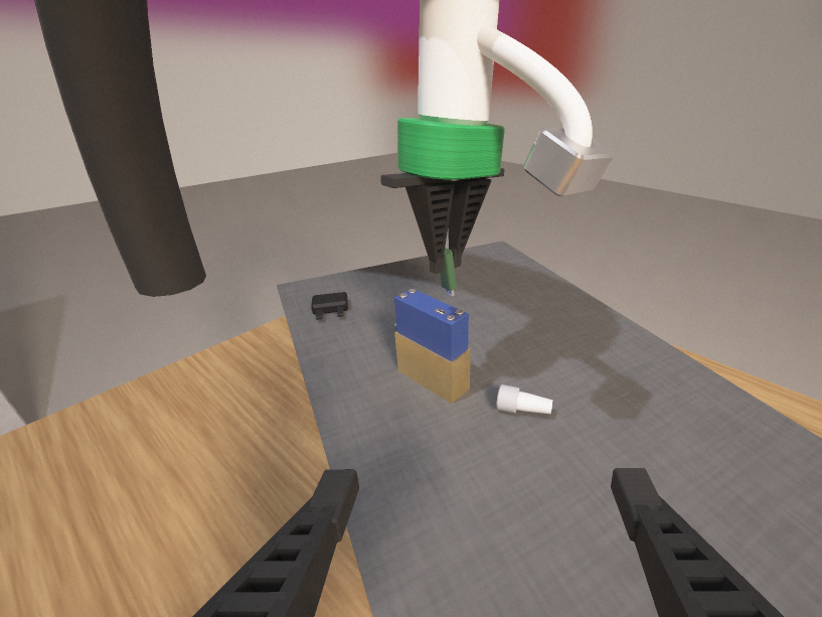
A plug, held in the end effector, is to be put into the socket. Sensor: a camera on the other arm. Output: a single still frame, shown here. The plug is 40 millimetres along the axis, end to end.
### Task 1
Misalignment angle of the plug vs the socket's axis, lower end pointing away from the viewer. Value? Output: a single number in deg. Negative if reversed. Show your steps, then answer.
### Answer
If it were straight, the plug would be seen about 61° from end-on
It's seen about 55° from end-on
Its top leans 61 - 55 = 6° toward the viewer, so its lower end points away from the viewer
Answer: +6
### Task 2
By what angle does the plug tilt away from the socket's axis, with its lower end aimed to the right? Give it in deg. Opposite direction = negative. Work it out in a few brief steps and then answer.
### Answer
Lower end at [450, 294]
30 mm back along its center line: [445, 262]
If it were straight, that would be at [450, 260]
The difference has a component of 4.3 px to the left
At about 1.32 px/mm, that's 4.3 / 1.32 = 3.3 mm
Its top leans asin(3.3 / 30) = 6° that way, so its lower end points to the right
Answer: +6
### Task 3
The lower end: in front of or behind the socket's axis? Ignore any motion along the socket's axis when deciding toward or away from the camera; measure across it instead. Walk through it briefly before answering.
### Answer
Lower end at [450, 294], socket at [440, 311]
Gap along the axis ≈ 11.1 mm
Pushed straight in, it lands at [450, 306]
Its miss has a component of 5.2 px away from the viewer
Scale that way ≈ 0.65 px/mm
Offset = 5.2 / 0.65 = 8.0 mm
Answer: behind
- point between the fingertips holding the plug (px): [445, 268]
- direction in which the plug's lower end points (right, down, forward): [0.07, 0.80, 0.60]
